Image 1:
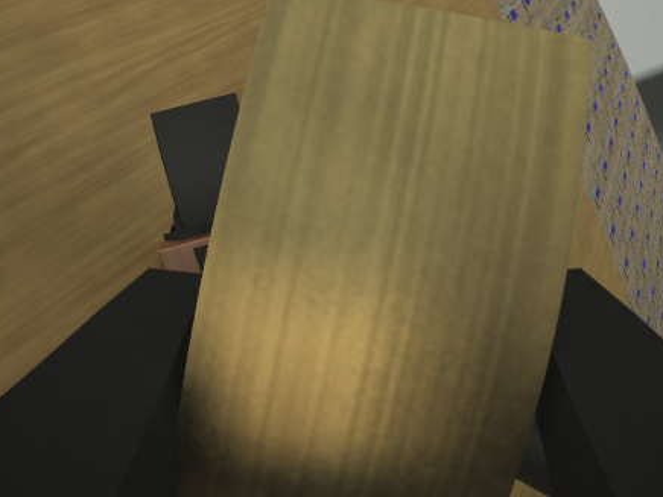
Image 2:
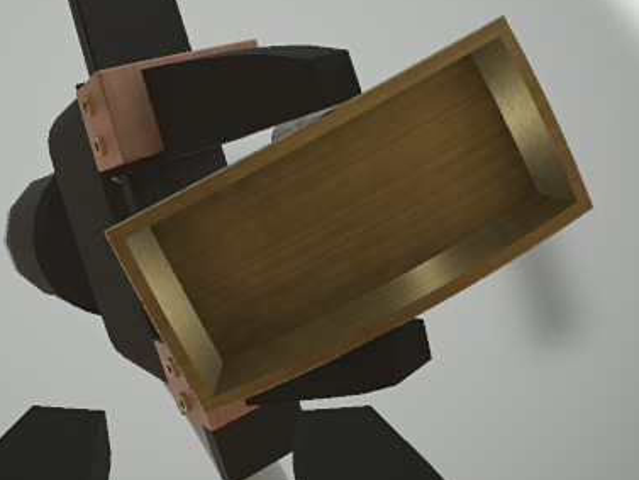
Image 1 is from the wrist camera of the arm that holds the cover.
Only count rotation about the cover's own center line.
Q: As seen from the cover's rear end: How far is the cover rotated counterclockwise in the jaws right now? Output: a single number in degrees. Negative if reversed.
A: -11
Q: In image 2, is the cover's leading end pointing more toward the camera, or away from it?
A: Toward
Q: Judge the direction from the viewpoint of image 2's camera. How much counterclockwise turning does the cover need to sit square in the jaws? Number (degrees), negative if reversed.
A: -11
